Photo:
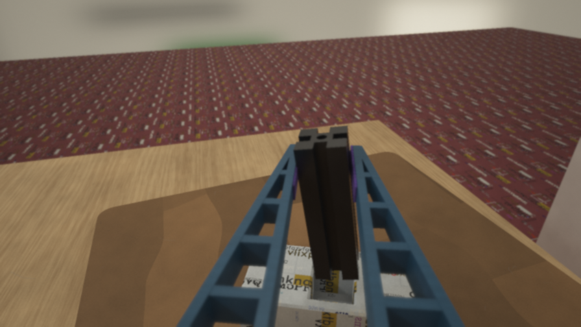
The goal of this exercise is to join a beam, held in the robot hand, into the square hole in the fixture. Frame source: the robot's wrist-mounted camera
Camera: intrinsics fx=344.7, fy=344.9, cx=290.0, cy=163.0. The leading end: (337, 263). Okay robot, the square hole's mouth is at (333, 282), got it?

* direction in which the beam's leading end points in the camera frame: [0.16, 0.88, 0.45]
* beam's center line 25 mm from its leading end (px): (332, 222)
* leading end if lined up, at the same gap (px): (334, 263)
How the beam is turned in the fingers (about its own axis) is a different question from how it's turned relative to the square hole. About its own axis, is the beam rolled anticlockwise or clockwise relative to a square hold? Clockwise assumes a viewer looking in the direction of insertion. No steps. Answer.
clockwise
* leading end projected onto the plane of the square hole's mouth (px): (336, 283)
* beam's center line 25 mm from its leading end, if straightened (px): (340, 223)
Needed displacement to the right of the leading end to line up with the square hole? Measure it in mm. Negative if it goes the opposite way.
-2
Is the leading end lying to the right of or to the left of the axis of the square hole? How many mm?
2 mm right
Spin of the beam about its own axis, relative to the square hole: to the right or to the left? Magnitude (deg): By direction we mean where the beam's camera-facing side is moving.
0°
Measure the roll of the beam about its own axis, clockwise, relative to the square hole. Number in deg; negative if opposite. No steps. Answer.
0
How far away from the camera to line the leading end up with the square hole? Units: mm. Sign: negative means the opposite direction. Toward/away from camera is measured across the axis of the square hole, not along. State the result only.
0
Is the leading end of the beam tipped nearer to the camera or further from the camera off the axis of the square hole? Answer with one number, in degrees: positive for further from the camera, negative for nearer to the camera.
0
